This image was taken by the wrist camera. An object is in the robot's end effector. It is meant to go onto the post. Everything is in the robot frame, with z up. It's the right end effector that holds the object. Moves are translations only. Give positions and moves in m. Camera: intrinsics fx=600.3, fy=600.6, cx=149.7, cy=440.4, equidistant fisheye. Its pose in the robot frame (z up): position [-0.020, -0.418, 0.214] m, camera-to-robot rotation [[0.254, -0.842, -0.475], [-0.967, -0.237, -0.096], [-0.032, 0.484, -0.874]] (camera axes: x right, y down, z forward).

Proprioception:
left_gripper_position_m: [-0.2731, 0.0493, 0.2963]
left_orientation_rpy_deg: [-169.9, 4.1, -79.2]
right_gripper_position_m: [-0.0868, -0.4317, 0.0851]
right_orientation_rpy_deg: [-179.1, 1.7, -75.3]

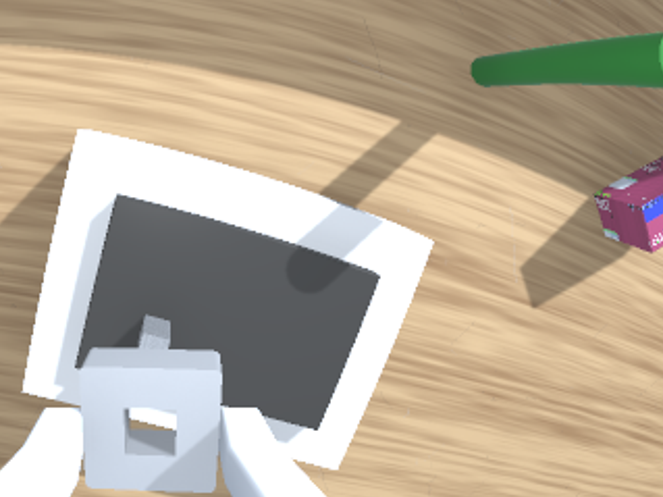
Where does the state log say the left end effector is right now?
[-0.2731, 0.0493, 0.2963]
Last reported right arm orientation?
[-179.1, 1.7, -75.3]
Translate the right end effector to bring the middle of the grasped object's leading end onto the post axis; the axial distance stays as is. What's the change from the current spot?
[-0.0017, 0.0011, 0.0000]
